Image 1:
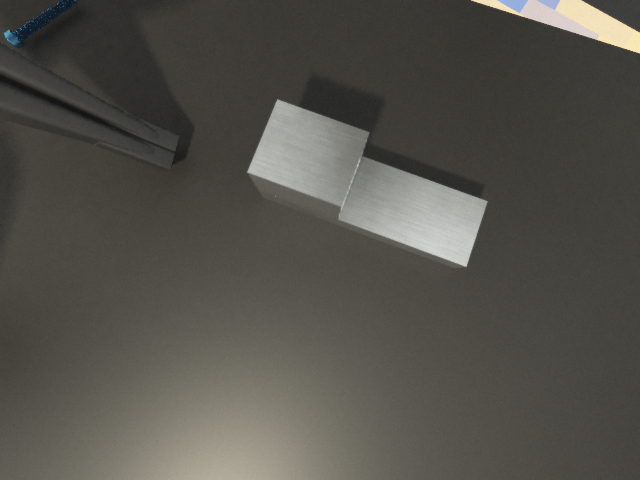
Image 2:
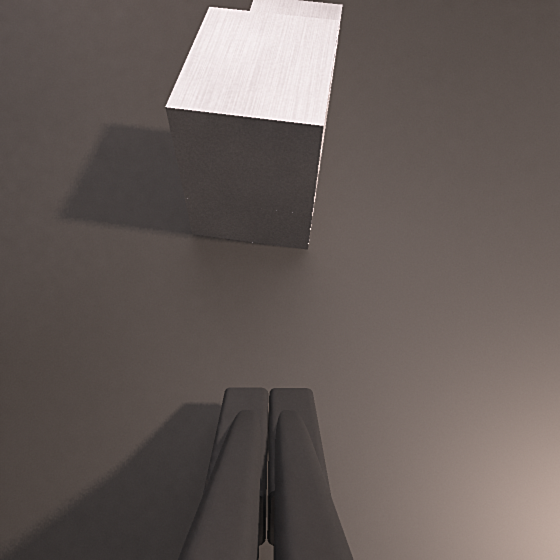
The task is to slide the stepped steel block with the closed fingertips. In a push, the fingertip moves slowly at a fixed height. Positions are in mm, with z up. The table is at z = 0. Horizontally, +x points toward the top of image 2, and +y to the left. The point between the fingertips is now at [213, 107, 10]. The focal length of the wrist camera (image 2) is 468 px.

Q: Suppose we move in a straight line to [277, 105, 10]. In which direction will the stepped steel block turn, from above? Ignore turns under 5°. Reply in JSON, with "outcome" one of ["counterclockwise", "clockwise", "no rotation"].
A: {"outcome": "no rotation"}

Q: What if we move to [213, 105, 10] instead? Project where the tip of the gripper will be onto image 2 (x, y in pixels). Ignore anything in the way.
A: [275, 407]
